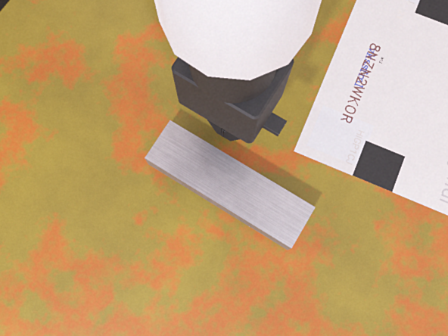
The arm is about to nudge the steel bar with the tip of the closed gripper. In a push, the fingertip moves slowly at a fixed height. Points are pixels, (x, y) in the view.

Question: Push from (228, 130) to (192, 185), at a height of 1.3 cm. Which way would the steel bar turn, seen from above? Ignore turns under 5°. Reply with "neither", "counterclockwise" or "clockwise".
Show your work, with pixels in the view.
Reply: In the view, it goes mostly down.
The center of mass is at (228, 184).
The push's line passes left of the center of mass.
Pushing down, left of the center of mass, turns it counterclockwise.
Answer: counterclockwise
